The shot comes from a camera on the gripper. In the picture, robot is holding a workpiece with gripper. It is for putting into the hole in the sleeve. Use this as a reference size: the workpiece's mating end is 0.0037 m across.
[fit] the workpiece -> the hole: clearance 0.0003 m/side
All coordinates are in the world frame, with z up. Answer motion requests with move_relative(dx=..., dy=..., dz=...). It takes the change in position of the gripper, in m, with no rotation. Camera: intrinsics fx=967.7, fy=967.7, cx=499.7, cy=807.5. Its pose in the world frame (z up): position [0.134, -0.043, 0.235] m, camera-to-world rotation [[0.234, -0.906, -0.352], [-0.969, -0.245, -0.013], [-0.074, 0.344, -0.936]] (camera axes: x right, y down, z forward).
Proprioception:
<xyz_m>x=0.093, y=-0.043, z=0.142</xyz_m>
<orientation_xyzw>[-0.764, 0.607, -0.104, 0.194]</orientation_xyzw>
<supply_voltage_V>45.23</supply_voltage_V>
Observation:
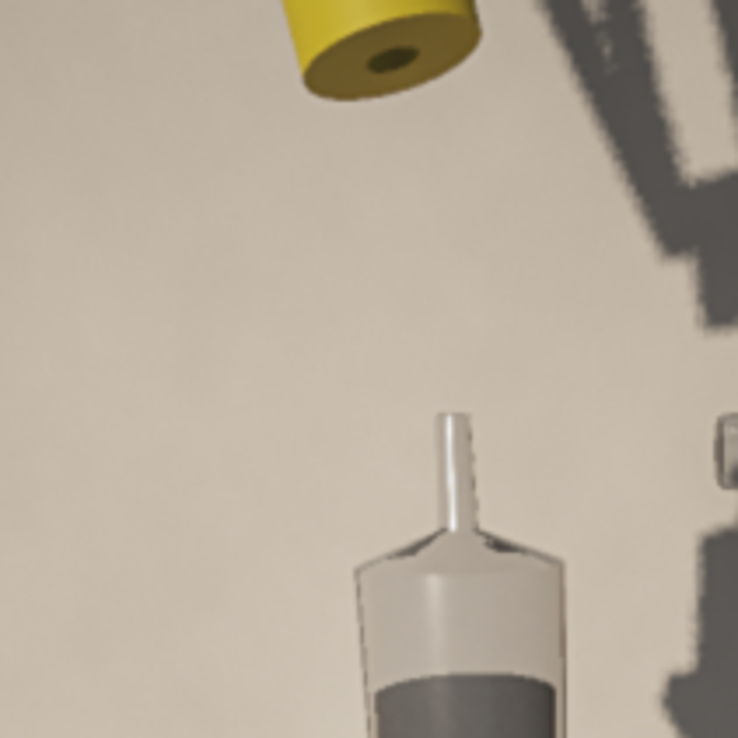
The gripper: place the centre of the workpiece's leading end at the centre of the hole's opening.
move_relative(dx=0.024, dy=0.010, dz=0.000)
